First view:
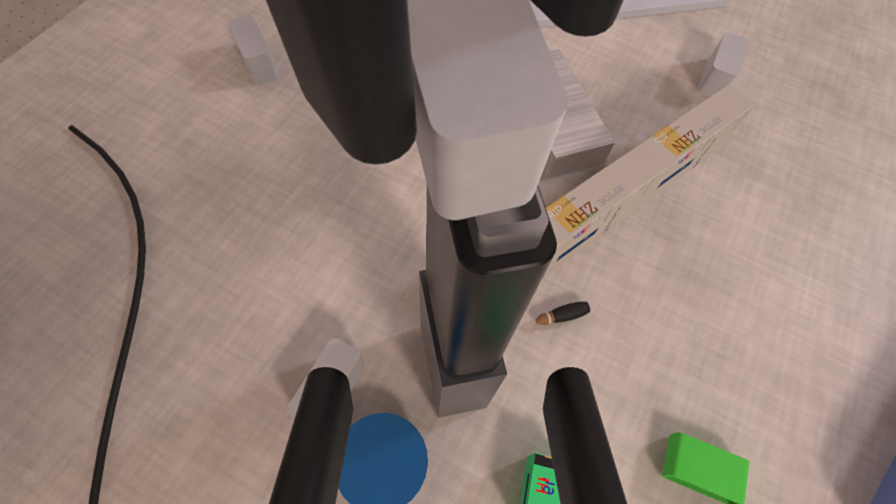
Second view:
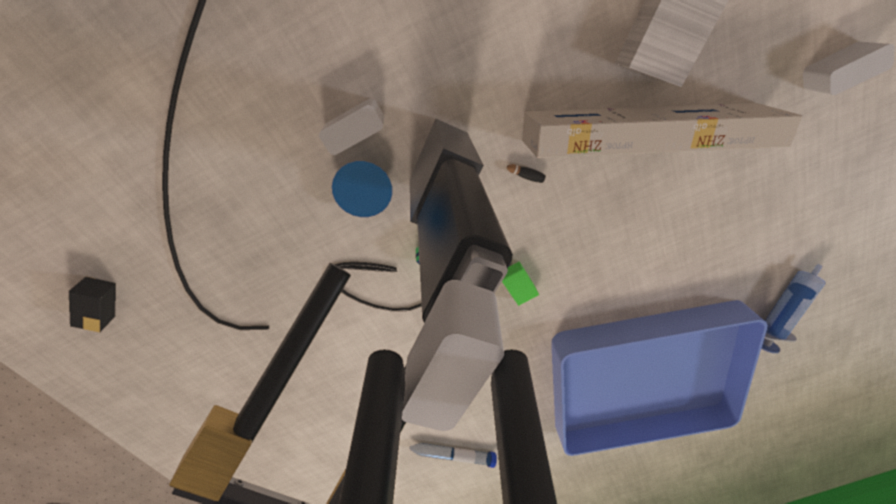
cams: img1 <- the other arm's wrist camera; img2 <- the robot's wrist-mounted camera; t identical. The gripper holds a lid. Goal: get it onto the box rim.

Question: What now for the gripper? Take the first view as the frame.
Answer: Swing the lid's back end 6° away from the camera, pivoting on its leading end. Twist it 2° clockwise, as seen from its back end. Shift the lid 7.9 mm right and 4.8 mm away from the camera. Then guide it straight on.
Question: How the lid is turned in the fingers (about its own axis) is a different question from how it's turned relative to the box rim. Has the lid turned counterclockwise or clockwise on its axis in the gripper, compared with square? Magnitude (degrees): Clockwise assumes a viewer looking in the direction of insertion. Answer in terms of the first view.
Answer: 22° clockwise
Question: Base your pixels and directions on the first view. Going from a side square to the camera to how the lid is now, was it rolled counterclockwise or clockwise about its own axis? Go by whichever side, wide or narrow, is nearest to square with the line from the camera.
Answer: counterclockwise
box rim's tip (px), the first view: (493, 155)
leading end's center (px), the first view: (458, 111)
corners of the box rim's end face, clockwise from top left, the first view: (442, 94), (503, 86), (551, 226), (481, 238)
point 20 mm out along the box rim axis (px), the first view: (506, 86)
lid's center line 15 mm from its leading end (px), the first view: (462, 51)
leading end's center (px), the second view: (449, 329)
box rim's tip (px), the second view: (469, 302)
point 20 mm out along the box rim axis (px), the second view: (476, 338)
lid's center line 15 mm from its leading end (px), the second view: (449, 364)
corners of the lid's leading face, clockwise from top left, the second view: (448, 276), (500, 293), (449, 374), (404, 362)
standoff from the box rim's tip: 17.4 mm
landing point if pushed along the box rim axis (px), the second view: (445, 299)
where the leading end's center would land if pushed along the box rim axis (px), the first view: (453, 169)
